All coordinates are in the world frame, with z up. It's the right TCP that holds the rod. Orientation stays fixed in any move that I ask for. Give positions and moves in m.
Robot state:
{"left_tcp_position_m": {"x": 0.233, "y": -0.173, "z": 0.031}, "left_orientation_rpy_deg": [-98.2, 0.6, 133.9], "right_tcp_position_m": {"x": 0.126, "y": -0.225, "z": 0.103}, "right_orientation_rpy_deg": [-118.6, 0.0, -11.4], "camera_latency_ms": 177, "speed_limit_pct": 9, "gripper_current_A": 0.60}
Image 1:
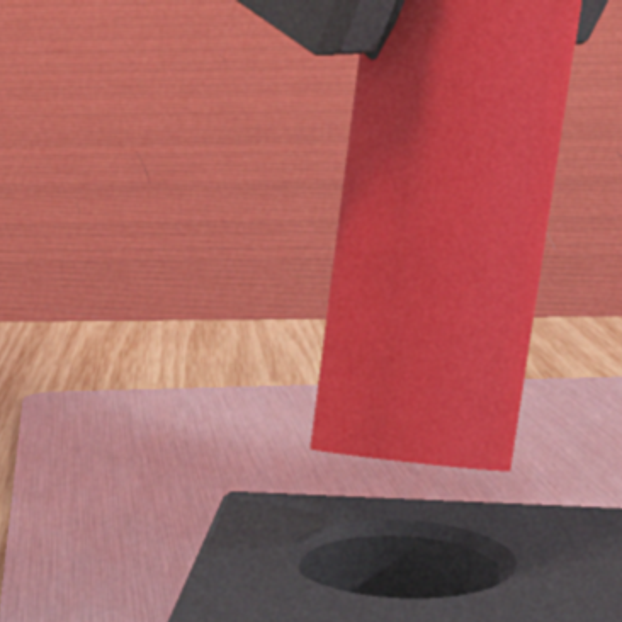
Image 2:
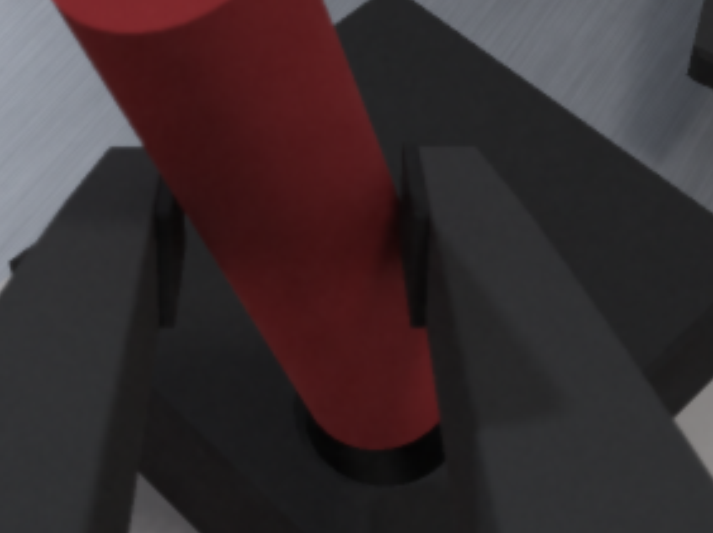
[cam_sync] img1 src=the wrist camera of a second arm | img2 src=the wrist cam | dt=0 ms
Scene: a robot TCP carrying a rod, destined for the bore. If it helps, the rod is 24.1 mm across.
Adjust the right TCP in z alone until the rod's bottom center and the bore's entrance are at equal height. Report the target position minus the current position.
{"x": 0.000, "y": 0.000, "z": -0.012}
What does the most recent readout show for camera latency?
177 ms
